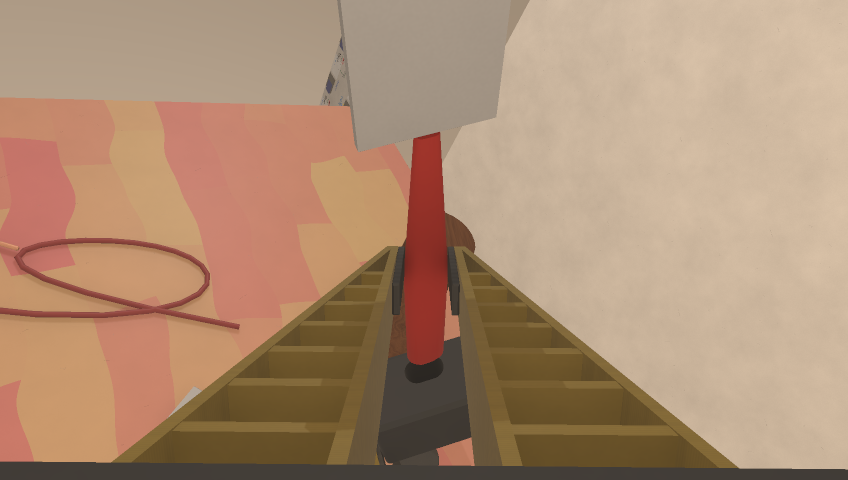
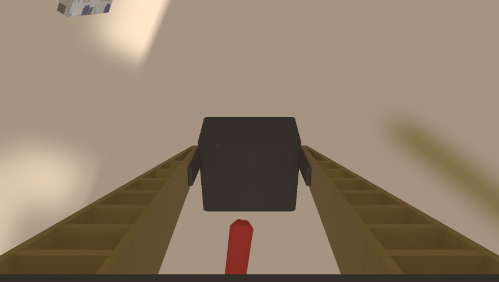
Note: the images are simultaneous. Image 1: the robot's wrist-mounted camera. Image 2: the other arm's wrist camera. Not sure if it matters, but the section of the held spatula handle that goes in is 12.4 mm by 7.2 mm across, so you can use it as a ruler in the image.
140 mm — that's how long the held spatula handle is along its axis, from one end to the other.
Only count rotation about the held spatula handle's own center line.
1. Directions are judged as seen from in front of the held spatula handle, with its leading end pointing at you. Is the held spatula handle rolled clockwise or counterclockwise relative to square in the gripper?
clockwise
